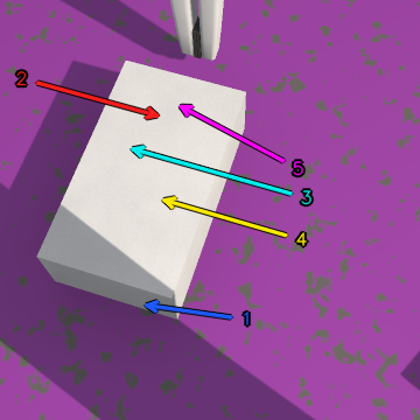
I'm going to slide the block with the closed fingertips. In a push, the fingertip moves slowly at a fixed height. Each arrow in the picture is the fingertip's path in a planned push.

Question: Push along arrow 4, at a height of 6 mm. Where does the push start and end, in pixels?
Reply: From [285, 235] to [164, 200]

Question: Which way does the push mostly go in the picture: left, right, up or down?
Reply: left

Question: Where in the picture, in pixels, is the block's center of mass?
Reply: [150, 186]

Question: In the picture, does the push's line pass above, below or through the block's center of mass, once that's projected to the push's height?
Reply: Through it

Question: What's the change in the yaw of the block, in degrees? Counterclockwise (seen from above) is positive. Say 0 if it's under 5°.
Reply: 0
